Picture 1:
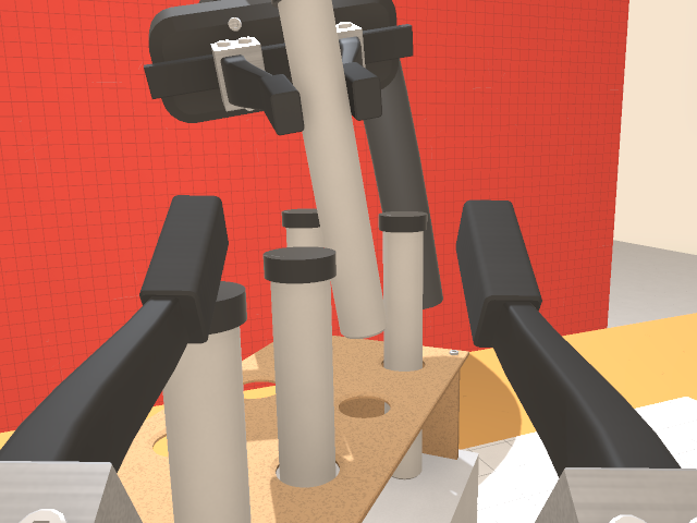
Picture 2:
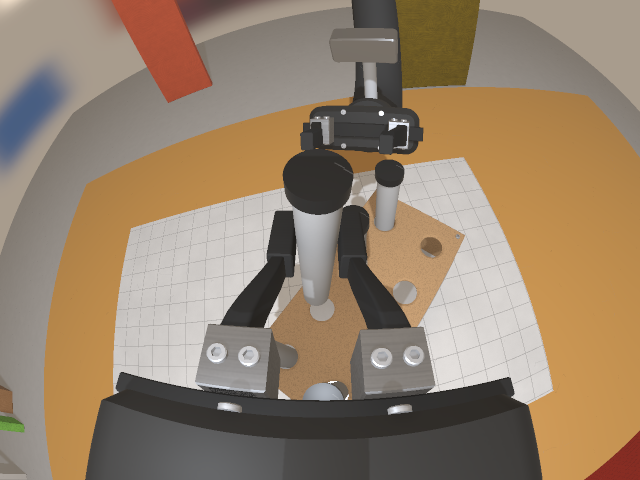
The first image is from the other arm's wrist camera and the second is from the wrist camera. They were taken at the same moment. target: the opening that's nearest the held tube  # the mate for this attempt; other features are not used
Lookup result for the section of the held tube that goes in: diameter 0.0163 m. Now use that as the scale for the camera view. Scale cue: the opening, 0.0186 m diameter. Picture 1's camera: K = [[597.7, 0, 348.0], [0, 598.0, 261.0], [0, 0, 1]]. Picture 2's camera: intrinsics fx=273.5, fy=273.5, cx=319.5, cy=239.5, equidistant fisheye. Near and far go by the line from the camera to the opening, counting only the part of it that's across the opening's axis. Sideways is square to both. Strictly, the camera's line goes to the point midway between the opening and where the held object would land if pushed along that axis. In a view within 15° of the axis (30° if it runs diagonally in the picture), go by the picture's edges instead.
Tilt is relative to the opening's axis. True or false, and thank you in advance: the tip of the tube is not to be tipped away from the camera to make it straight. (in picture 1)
True

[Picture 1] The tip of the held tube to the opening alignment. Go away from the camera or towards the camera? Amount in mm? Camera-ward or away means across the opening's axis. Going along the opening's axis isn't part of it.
2.7 mm away

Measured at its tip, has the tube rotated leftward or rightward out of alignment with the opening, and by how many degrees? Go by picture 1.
Rightward, 9°

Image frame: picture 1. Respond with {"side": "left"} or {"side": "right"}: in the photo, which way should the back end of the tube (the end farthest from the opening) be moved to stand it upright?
{"side": "right"}

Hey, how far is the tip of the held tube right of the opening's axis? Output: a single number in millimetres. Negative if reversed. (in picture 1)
0.4

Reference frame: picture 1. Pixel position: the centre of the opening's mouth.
(364,404)

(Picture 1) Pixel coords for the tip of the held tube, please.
(364,330)

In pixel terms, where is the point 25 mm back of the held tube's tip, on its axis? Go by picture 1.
(351,260)

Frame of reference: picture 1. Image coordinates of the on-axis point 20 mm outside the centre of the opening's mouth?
(363,350)

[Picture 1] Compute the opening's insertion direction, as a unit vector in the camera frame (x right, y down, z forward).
[0.02, 0.98, 0.20]

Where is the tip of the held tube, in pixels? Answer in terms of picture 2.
(316,294)

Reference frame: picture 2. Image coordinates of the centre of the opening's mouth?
(321,308)

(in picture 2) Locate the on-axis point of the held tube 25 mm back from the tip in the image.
(316,281)

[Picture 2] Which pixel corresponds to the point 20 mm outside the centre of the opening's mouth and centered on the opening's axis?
(317,301)

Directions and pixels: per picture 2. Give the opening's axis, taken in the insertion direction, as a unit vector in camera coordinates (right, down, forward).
[0.14, 0.47, 0.87]

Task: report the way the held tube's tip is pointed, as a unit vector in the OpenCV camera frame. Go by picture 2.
[-0.02, 0.47, 0.88]

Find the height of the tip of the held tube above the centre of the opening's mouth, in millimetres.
28.3

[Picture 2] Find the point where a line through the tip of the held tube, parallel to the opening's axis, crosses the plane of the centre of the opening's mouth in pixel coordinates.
(322,305)

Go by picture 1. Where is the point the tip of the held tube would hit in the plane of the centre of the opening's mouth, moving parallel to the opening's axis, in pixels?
(365,407)
